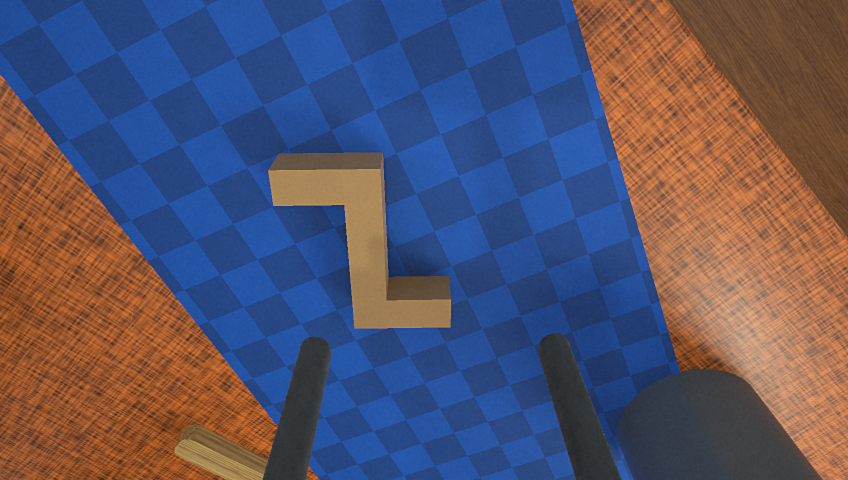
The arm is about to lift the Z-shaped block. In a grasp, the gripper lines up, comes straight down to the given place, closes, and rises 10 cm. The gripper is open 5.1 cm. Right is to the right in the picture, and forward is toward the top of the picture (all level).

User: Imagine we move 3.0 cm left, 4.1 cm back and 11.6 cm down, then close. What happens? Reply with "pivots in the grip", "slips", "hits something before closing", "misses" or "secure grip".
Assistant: misses

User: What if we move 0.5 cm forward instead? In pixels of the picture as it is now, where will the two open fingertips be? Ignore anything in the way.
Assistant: [330, 332] and [539, 329]

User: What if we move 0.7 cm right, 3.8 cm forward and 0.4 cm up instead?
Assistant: [346, 214] and [590, 211]

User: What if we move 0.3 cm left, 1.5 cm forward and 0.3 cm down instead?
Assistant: [317, 289] and [530, 286]

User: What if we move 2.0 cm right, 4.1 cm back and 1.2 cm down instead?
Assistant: [413, 427] and [582, 424]
